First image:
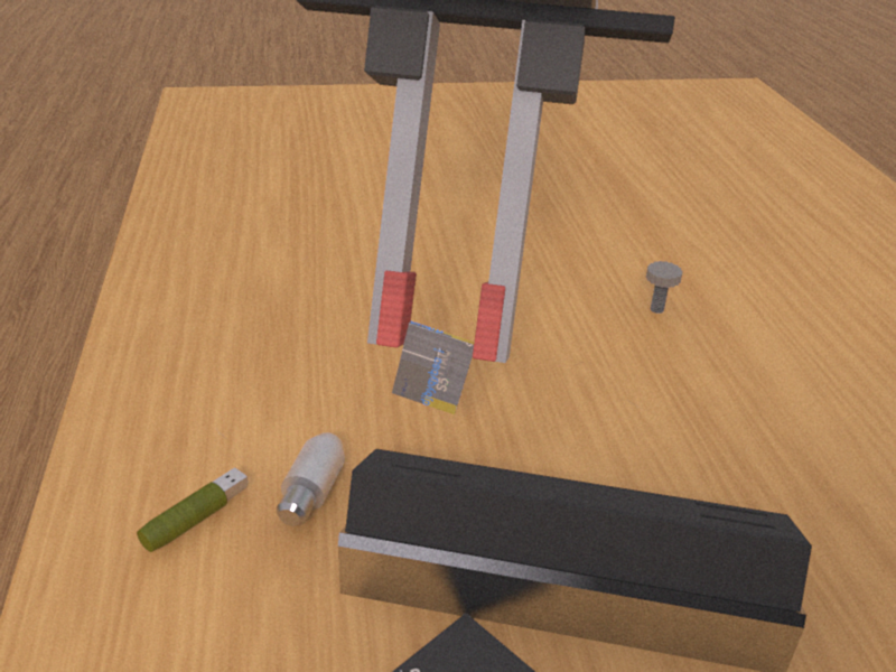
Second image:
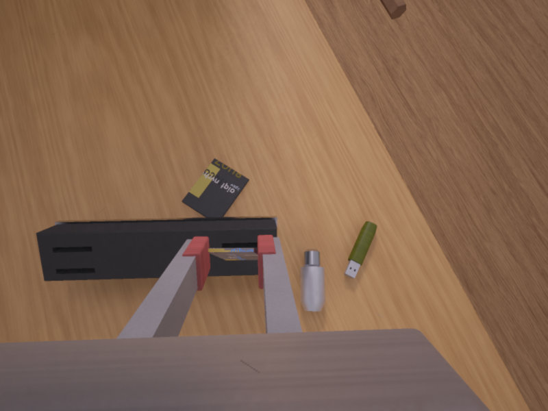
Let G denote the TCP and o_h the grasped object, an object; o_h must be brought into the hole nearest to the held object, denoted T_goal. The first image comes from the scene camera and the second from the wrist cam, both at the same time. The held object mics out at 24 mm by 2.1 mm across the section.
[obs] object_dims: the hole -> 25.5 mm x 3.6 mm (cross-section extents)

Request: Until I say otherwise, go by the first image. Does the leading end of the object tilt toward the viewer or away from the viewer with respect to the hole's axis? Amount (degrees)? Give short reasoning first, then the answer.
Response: If it were straight, the object would be seen about 79° from end-on
It's seen about 50° from end-on
Its back end leans 79 - 50 = 29° toward the viewer, so its leading end points away from the viewer
Answer: 29° away

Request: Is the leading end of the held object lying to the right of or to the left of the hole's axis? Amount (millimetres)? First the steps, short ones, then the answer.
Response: Leading end at [423, 402], hole at [425, 470]
Gap along the axis ≈ 24.7 mm
Pushed straight in, it lands at [415, 469]
Its miss has a component of 10.4 px to the left
Scale that way ≈ 2.74 px/mm
Offset = 10.4 / 2.74 = 3.8 mm
Answer: 3.8 mm left

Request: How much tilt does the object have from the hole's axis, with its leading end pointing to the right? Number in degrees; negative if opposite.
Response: -7
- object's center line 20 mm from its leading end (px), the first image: [435, 360]
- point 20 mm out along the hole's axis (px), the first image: [432, 417]
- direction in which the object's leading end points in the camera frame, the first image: [-0.22, 0.79, 0.58]
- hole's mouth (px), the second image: [240, 245]
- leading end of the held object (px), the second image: [245, 258]
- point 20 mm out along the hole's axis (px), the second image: [239, 255]
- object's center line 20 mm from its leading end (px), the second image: [236, 253]
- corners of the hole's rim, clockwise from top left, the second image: [221, 243], [259, 242], [259, 247], [221, 248]
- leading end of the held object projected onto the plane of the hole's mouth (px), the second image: [246, 245]
